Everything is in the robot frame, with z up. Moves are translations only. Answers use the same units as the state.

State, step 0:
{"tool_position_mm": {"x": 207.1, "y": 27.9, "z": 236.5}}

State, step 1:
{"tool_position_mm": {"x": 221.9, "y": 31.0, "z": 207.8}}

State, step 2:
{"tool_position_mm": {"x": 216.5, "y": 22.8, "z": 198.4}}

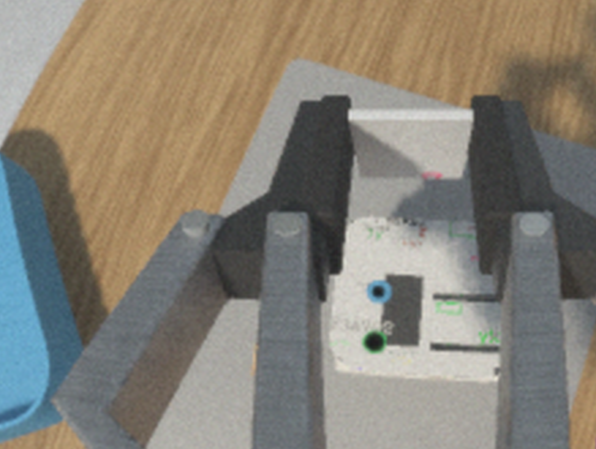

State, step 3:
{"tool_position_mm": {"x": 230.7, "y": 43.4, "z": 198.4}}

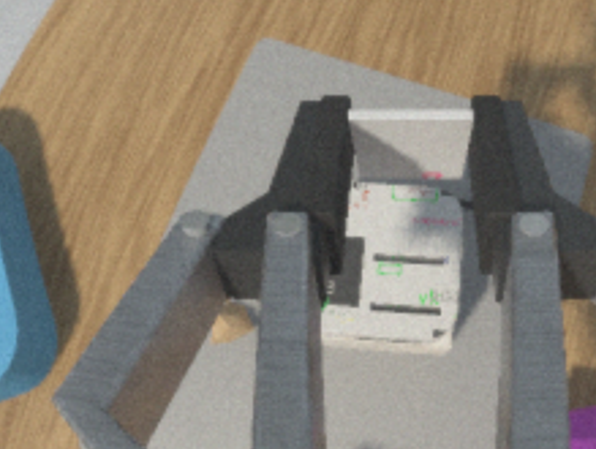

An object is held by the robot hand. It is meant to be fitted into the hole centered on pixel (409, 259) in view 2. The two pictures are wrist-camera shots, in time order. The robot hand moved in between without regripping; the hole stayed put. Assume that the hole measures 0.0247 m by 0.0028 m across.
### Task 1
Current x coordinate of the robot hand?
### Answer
230.7
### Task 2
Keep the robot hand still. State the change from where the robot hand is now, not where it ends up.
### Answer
{"x": 0.0, "y": 0.0, "z": 0.0}
